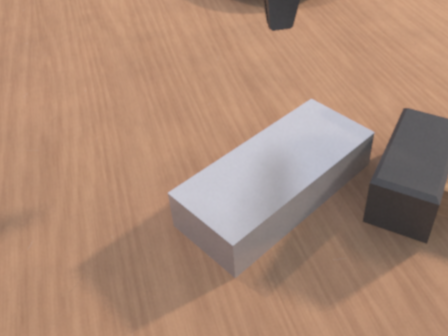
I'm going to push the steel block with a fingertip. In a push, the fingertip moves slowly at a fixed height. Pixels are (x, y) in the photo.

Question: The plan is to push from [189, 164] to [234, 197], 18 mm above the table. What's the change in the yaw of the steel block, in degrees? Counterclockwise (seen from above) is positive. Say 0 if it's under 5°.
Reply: 23
